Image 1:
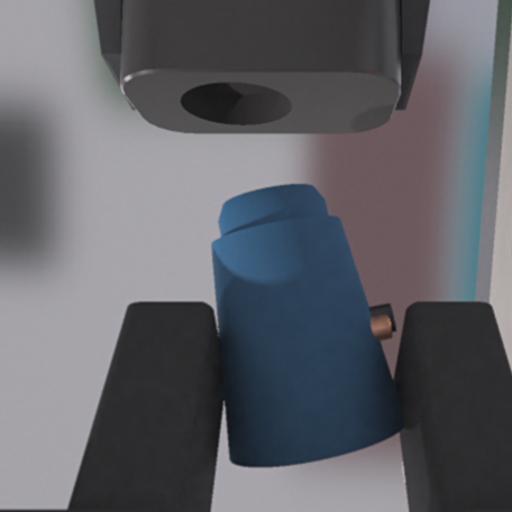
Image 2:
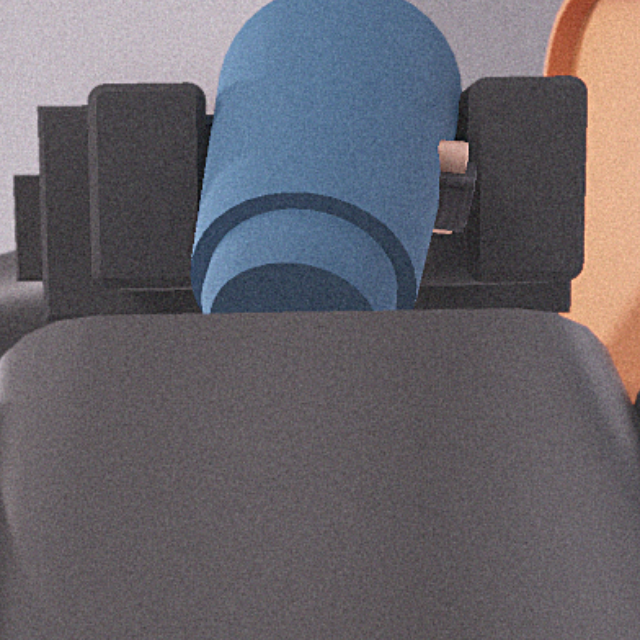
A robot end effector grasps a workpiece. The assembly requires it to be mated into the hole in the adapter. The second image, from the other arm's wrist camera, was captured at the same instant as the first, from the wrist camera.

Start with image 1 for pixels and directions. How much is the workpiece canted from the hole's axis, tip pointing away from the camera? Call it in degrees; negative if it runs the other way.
-0.7

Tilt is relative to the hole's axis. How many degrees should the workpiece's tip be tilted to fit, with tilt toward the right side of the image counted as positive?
11.8°

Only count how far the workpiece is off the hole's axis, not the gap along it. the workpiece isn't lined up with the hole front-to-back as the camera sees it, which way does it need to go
back, away from the camera

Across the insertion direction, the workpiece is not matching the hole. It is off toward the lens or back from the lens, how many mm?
Toward the lens, 2 mm.

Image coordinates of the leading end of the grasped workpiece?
[269, 197]

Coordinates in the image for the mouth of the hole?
[236, 105]

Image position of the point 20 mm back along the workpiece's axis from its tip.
[293, 316]

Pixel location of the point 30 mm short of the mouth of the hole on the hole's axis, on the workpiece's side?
[234, 281]

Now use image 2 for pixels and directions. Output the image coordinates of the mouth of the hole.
[235, 453]

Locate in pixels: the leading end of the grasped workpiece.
[292, 329]

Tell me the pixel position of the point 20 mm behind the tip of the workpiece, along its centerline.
[318, 200]

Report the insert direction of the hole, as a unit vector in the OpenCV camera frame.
[0.01, 0.71, -0.71]

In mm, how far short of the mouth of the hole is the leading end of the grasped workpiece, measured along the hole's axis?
16 mm

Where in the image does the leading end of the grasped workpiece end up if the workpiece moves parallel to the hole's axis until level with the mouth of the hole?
[308, 466]

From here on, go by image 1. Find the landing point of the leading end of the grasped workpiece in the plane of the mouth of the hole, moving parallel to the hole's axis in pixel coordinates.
[269, 101]
